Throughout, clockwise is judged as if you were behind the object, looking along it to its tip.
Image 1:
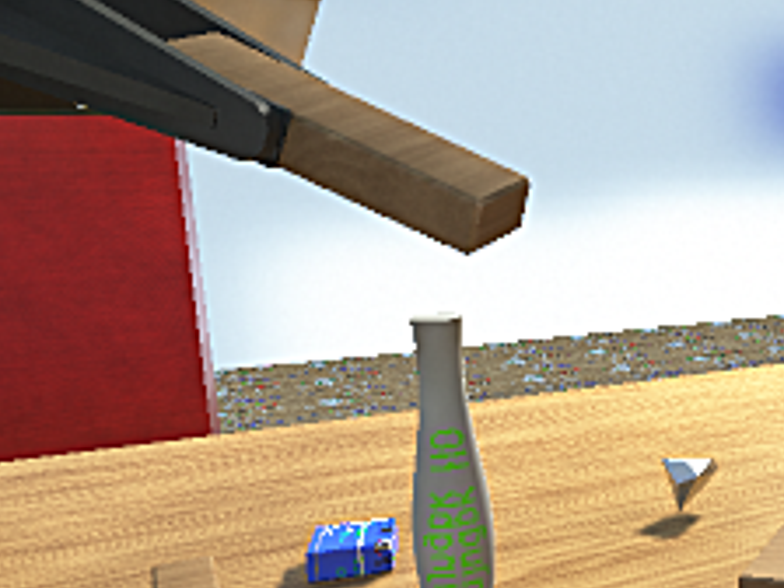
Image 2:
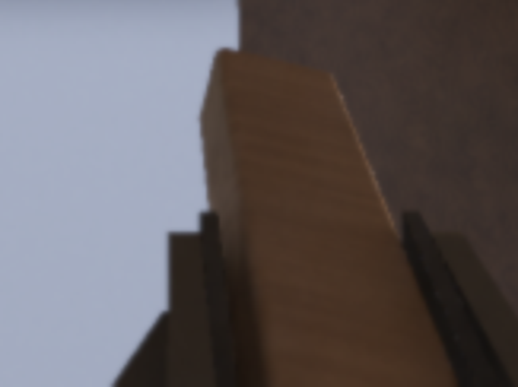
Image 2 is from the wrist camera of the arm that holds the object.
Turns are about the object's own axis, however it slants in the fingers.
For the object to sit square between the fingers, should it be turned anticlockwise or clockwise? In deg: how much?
Anticlockwise, 13.7°
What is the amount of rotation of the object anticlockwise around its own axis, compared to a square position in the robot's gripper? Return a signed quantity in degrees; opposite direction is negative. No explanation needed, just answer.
-13.7
